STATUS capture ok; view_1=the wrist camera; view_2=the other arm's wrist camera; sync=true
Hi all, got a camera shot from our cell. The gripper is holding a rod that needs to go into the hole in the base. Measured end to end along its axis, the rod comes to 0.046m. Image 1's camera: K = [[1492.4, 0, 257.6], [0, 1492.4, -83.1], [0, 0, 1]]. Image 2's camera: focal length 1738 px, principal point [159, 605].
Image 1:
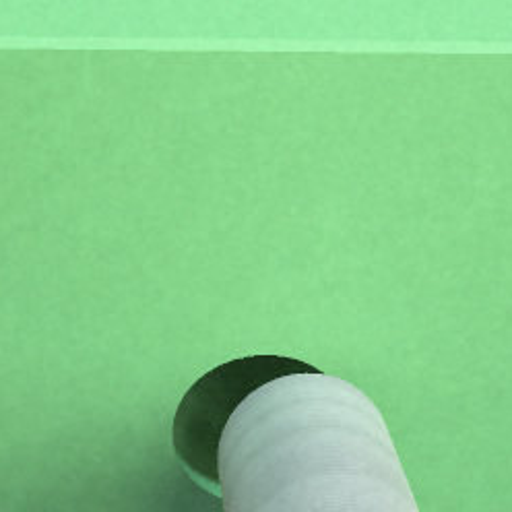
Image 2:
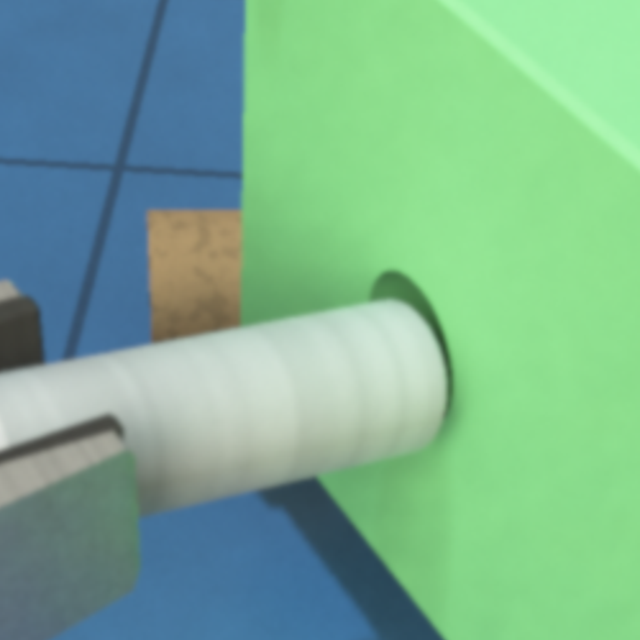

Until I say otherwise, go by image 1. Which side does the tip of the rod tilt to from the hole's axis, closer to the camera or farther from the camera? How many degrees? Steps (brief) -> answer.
If it were straight, the rod would be seen about 39° from end-on
It's seen about 29° from end-on
Its tail end leans 39 - 29 = 10° closer to the camera, so its tip points farther from the camera
So: 10° farther

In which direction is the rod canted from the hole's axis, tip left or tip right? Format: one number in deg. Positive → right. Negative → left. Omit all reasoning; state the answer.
-4

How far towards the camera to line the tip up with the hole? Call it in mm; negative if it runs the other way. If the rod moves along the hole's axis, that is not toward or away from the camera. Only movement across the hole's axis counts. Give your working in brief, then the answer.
Image 1: tip at [302, 451], hole at [262, 431]
Image 2: tip at [403, 375], hole at [409, 348]
Let g be the gap along the axis, d the offset away from image 1's camera, and s the offset to the right in image 1
s ≈ 3.4 mm
In image 1 it looks 1.9 mm out along the axis: 0.62 g + 0.78 d - 0.02 s = 1.9
In image 2 it looks 1.3 mm out along the axis: 0.9 g + 0.27 d - 0.35 s = 1.3
Solving: g = 2.6 mm, d = 0.4 mm
So: 0.4
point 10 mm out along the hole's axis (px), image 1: [269, 510]
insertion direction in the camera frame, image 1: [-0.05, -0.33, 0.94]
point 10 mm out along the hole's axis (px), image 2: [321, 378]
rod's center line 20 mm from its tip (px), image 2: [229, 413]
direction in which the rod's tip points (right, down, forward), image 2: [0.87, -0.23, 0.44]
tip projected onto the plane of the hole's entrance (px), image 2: [427, 367]
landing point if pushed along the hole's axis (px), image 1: [300, 430]
